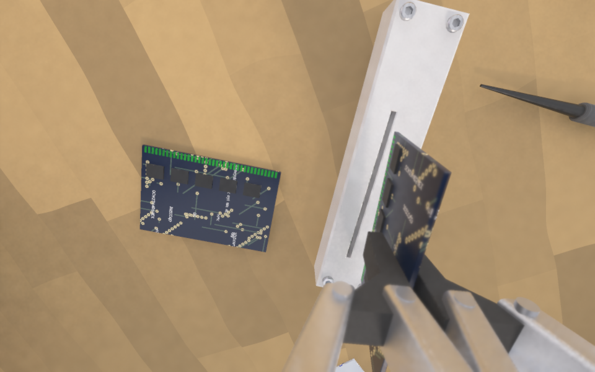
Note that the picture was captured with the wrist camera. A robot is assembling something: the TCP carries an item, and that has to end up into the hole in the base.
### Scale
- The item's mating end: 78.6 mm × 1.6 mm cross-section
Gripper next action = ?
Tilt the item's tail end 8° right and 5° up in the image, pivoting on its leading end. Roll it 7° clockwise, as seen from its tail end. Shift the item 1 mm left and 8 mm up in the image. Then guide it straight in.
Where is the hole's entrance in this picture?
[369, 191]
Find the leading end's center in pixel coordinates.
[377, 214]
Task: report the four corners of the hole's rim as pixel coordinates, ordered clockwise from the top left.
[391, 112], [396, 113], [351, 257], [346, 256]
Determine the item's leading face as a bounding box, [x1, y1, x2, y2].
[361, 135, 397, 277]
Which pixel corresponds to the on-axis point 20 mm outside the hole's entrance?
[381, 205]
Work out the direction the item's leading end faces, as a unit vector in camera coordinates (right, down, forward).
[0.14, -0.37, 0.92]
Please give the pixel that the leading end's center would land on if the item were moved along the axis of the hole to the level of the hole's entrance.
[370, 205]
